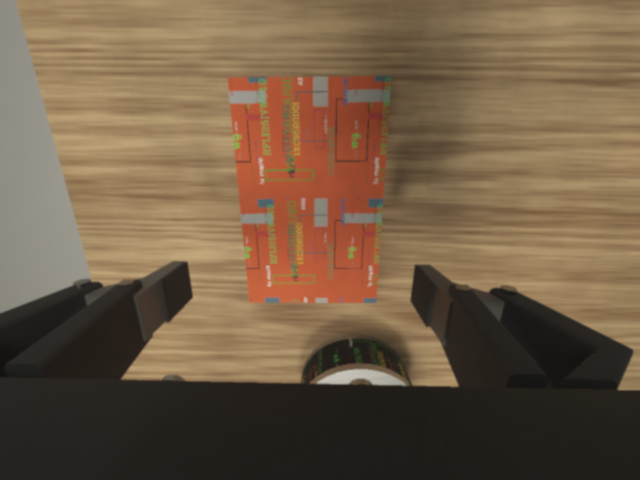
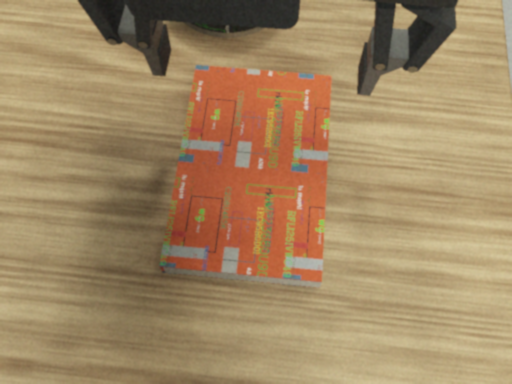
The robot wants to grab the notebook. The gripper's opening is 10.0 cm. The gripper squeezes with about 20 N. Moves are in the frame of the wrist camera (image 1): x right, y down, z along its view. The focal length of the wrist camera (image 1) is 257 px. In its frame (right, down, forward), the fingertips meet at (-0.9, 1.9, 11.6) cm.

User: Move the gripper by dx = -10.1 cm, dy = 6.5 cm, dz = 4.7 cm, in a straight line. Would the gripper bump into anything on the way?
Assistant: No.
